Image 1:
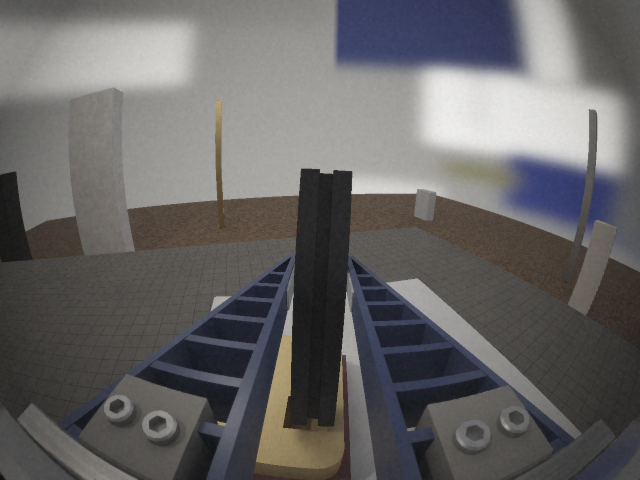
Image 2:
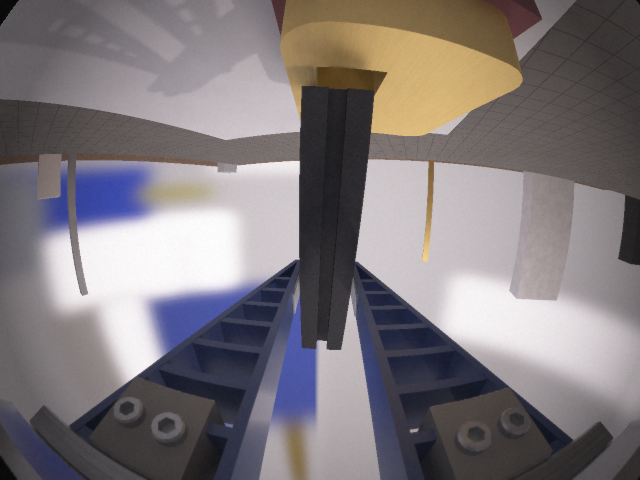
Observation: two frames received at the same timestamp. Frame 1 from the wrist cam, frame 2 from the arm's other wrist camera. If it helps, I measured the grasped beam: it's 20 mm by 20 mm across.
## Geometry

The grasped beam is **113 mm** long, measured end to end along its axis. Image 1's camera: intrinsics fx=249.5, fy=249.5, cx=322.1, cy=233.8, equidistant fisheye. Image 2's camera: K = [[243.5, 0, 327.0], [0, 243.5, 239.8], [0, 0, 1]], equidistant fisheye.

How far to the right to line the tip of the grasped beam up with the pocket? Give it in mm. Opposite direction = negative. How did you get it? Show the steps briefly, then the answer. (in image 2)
Tip at [337, 90], pocket at [348, 83]
Gap along the axis ≈ 3.9 mm
Pushed straight in, it lands at [337, 79]
Its miss has a component of 11.0 px to the left
Scale that way ≈ 3.14 px/mm
Offset = 11.0 / 3.14 = 3.5 mm
So: 3.5

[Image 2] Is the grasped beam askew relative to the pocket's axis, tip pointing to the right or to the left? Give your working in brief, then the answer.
Tip at [337, 90]
50 mm back along its center line: [328, 230]
If it were straight, that would be at [333, 248]
The difference has a component of 6.8 px to the left
At about 2.93 px/mm, that's 6.8 / 2.93 = 2.3 mm
Its tail end leans asin(2.3 / 50) = 3° that way, so its tip points to the right
So: Right

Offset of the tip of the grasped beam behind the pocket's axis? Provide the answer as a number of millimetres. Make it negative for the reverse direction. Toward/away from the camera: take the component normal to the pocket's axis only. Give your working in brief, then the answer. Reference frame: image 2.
Image 2: tip at [337, 90], pocket at [348, 83]
Image 1: tip at [312, 413], pocket at [305, 413]
Let g be the gap along the axis, d the offset away from image 2's camera, and s the offset to the right in image 2
s ≈ -3.5 mm
In image 2 it looks 2.3 mm out along the axis: 0.9 g + 0.45 d + 0.01 s = 2.3
In image 1 it looks -0.3 mm out along the axis: 0.51 g + 0.86 d + 0.03 s = -0.3
Solving: g = 3.8 mm, d = -2.5 mm
So: -2.5

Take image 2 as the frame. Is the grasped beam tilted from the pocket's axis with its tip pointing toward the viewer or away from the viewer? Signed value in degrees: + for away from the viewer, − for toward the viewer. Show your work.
If it were straight, the grasped beam would be seen about 65° from end-on
It's seen about 85° from end-on
Its tail end leans 85 - 65 = 20° away from the viewer, so its tip points toward the viewer
So: -20

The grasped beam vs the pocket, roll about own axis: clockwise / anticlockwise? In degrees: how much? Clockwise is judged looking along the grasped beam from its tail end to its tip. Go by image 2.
2° anticlockwise

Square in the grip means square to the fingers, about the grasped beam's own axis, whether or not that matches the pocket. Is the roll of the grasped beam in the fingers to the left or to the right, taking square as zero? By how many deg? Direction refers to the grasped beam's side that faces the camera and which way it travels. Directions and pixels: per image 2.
0°
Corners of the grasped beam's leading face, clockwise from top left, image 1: [294, 400], [332, 402], [334, 426], [290, 424]
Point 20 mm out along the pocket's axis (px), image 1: [305, 392]
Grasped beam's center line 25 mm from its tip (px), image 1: [315, 372]
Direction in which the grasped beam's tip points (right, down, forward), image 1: [-0.06, 1.00, -0.03]
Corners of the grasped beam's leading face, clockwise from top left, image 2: [301, 85], [374, 90], [365, 94], [308, 91]
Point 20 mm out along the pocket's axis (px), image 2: [347, 139]
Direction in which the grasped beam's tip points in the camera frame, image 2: [0.05, -0.86, -0.51]
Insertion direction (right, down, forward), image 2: [0.03, -0.98, -0.18]
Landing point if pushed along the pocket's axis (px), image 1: [312, 416]

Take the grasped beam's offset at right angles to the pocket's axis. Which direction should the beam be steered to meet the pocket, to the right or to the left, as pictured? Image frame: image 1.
It should be steered to the left.
